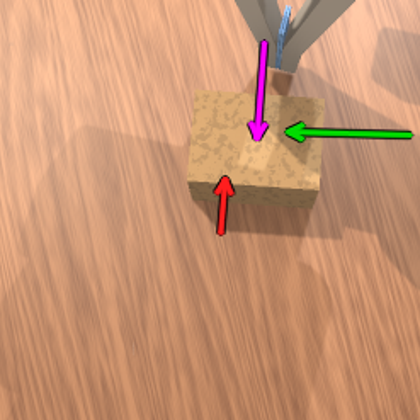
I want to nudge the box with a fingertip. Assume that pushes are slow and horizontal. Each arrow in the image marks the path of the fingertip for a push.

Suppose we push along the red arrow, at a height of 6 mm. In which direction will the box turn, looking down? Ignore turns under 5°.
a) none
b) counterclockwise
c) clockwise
c
